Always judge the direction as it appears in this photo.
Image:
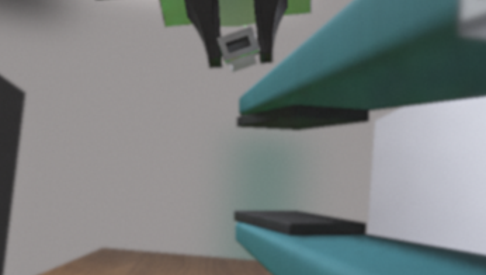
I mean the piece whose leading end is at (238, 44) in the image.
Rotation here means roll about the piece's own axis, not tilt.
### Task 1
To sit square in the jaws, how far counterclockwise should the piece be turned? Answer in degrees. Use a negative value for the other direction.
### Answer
-13.7
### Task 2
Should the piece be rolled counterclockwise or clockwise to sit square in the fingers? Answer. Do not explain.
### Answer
Clockwise
